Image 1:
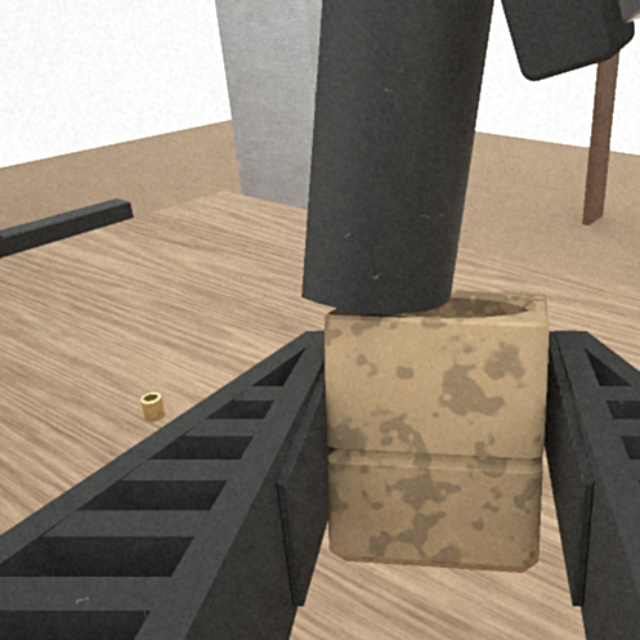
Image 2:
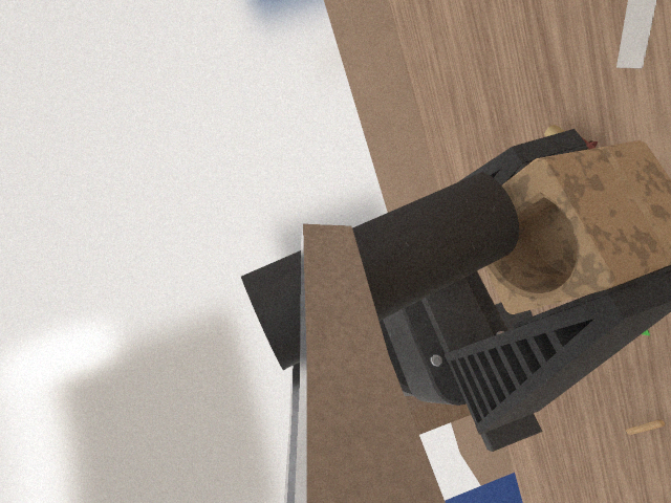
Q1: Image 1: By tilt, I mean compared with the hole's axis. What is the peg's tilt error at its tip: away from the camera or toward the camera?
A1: The tip is off by 10° away from the camera.
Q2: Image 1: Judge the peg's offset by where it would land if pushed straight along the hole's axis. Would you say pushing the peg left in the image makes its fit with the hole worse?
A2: Yes
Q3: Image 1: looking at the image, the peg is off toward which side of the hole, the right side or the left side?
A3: the left side
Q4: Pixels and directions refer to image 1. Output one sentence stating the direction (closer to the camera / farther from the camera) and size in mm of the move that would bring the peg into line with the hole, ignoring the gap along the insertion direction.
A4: Move it 2.5 mm farther from the camera.
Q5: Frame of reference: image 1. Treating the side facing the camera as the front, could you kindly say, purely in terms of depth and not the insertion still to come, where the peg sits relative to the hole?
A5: In front of it
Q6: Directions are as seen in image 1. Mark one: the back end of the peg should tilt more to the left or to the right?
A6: left
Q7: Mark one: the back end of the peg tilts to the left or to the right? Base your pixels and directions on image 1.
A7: right
